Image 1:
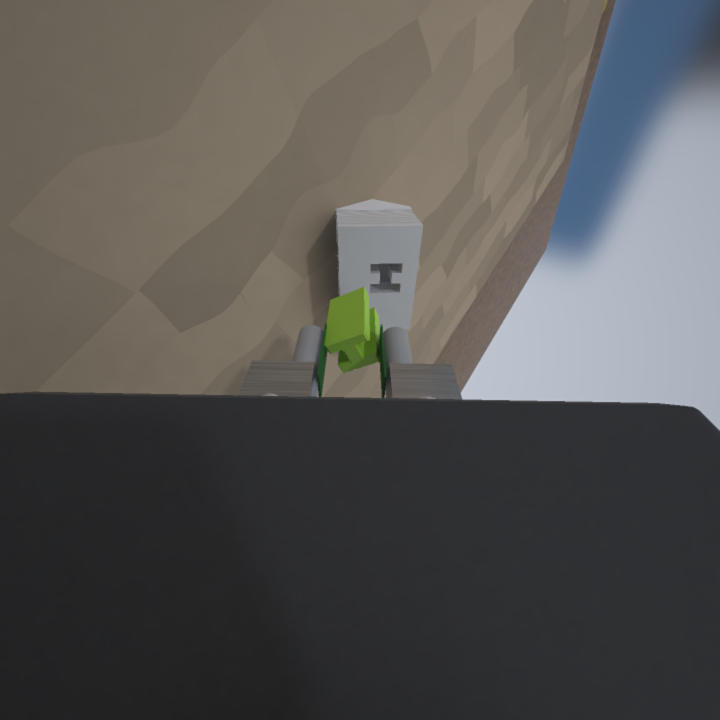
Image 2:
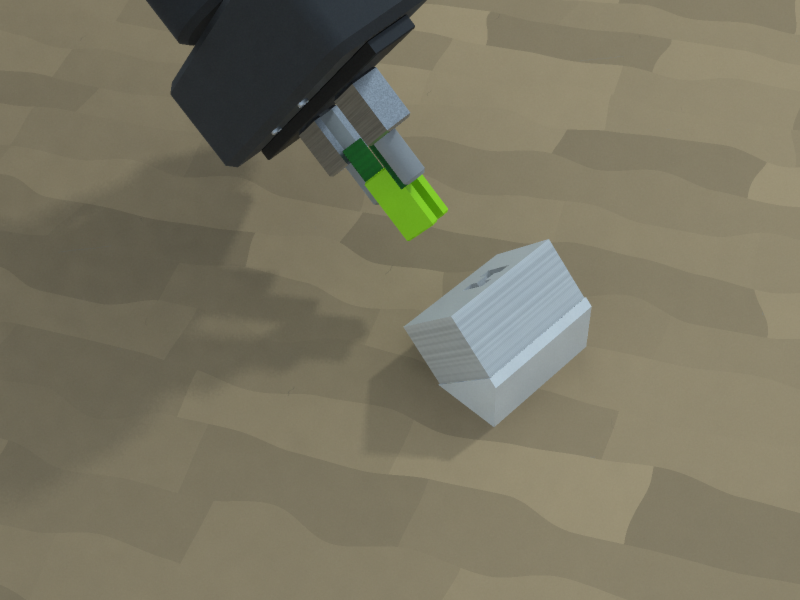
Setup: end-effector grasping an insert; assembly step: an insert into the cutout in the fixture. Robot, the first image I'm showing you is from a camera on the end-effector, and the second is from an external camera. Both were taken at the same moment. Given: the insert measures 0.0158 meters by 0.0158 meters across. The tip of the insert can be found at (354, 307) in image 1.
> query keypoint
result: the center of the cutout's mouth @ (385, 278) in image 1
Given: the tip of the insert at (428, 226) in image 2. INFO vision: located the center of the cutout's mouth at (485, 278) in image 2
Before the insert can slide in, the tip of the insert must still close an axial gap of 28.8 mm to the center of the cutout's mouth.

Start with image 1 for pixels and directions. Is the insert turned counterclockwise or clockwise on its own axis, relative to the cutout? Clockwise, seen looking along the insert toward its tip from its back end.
counterclockwise
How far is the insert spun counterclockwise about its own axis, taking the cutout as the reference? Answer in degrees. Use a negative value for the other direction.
24.9
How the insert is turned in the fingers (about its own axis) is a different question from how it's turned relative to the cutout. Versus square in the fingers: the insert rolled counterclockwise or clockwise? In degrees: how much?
counterclockwise, 25.5°
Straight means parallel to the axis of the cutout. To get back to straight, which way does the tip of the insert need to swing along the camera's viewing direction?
Away from the camera
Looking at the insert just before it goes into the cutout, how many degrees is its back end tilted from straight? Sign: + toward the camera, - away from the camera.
-2.0°
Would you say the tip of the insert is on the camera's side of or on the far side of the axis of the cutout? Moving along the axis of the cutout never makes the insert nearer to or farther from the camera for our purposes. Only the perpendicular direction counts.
camera's side
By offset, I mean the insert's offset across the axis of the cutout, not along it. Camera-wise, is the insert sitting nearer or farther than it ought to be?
nearer
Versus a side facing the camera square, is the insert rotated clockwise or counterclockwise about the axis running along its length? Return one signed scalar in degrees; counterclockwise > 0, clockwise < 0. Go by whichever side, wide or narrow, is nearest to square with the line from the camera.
26.7
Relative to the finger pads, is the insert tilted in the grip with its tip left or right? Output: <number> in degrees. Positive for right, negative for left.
0.0
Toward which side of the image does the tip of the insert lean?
Right
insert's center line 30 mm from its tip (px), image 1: (353, 352)
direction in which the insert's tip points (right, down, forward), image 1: [0.00, -0.67, 0.75]
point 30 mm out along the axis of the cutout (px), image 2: (447, 216)
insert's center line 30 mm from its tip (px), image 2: (385, 169)
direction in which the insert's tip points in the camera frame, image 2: [0.61, 0.79, 0.11]
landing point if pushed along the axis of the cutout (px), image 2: (464, 283)
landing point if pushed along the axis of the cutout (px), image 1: (351, 278)
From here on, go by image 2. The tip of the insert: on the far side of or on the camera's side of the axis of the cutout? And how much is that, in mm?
far side, 15.5 mm
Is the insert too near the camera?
No
